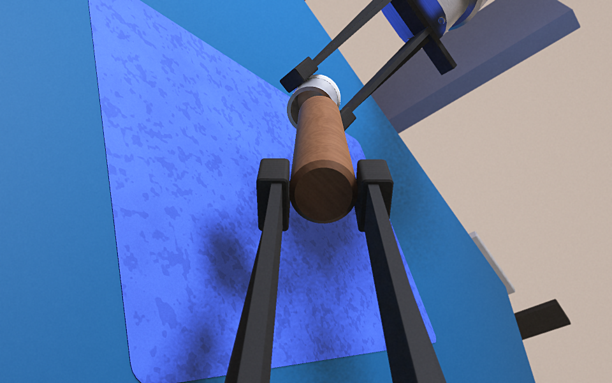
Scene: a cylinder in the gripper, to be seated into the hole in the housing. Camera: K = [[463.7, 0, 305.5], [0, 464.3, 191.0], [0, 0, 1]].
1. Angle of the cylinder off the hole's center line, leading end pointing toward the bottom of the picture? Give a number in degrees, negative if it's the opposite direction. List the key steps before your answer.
Leading end at [319, 115]
50 mm back along its center line: [320, 144]
If it were straight, that would be at [307, 143]
The difference has a component of 1.0 px toward the bottom of the picture
At about 2.44 px/mm, that's 1.0 / 2.44 = 0.4 mm
Its tail end leans asin(0.4 / 50) = 0° that way
Answer: 0
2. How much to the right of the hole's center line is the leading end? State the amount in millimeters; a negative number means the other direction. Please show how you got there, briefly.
Leading end at [319, 115], hole at [310, 110]
Gap along the axis ≈ 12.0 mm
Pushed straight in, it lands at [321, 110]
Its miss has a component of 10.9 px to the right
Scale that way ≈ 1.91 px/mm
Offset = 10.9 / 1.91 = 5.7 mm
Answer: 5.7
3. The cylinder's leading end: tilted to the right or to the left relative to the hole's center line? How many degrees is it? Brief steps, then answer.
Leading end at [319, 115]
50 mm back along its center line: [320, 144]
If it were straight, that would be at [307, 143]
The difference has a component of 13.1 px to the right
At about 2.51 px/mm, that's 13.1 / 2.51 = 5.2 mm
Its tail end leans asin(5.2 / 50) = 6° that way, so its leading end points to the left
Answer: Left, 6°
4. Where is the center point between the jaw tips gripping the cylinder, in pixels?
[322, 183]
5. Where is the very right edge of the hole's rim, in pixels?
[330, 111]
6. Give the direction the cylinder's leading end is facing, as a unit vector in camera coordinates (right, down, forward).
[0.01, -0.38, 0.92]
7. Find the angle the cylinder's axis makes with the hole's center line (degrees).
6°
